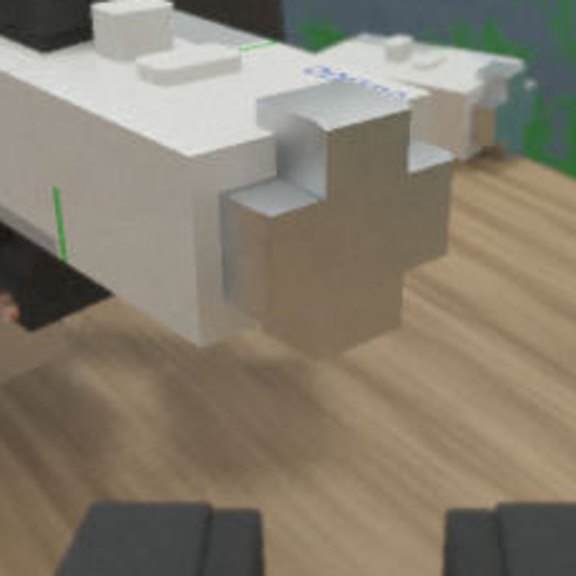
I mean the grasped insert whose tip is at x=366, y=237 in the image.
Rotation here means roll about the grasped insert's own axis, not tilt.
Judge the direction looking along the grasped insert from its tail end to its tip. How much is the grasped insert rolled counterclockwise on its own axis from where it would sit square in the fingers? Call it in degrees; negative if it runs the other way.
+6

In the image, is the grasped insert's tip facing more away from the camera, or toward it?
Toward
